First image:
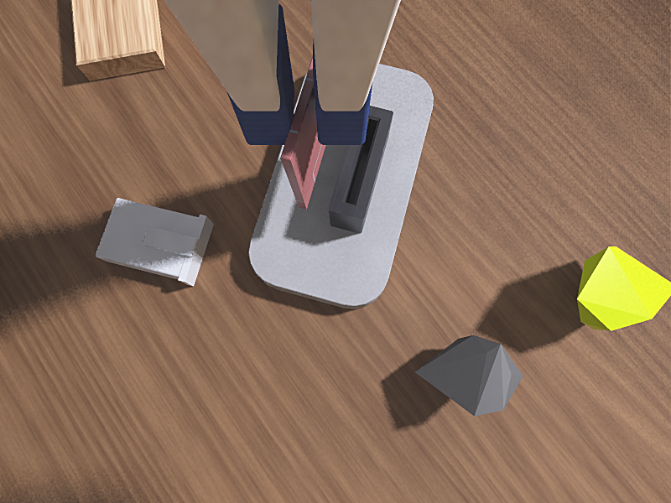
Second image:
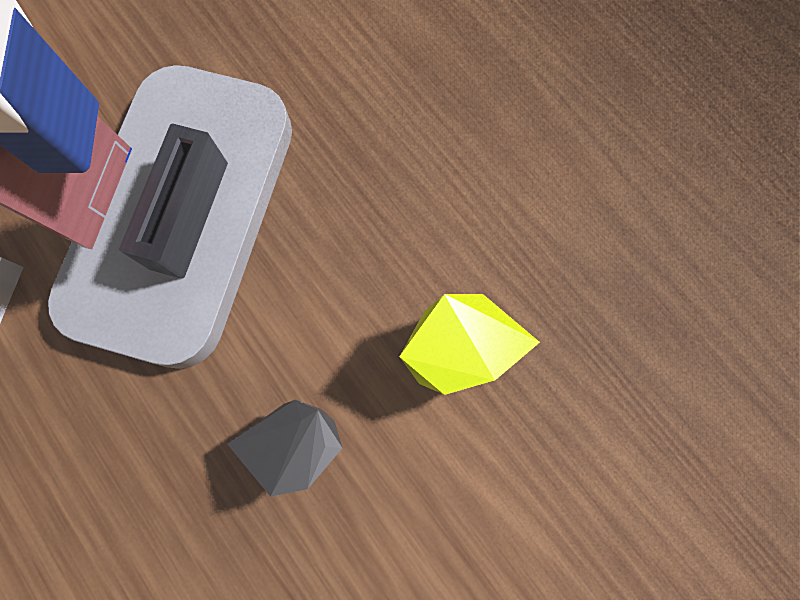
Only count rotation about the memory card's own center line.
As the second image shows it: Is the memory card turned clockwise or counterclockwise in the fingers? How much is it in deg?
15 degrees clockwise
